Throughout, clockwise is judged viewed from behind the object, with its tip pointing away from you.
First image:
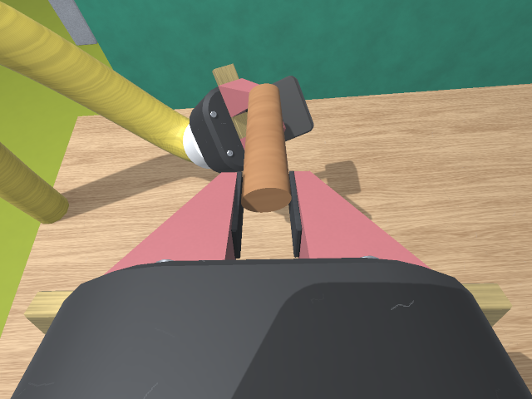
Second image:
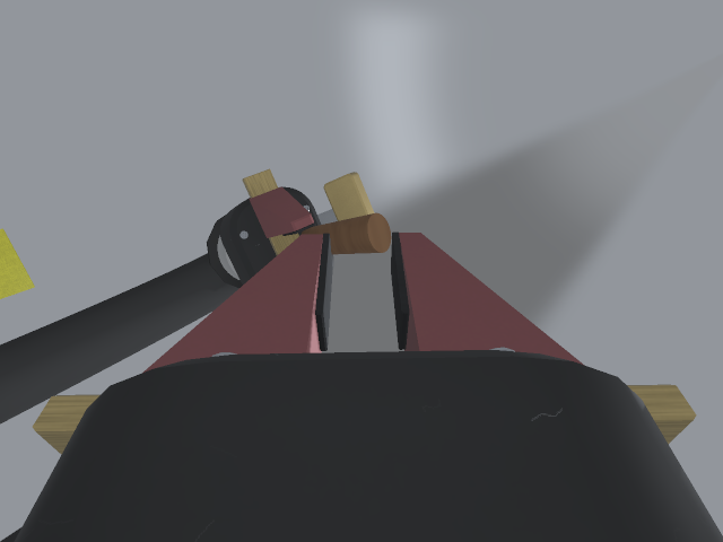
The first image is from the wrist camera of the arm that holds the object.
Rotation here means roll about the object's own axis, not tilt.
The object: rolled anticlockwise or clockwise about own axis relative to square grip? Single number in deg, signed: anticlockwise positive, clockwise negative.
10
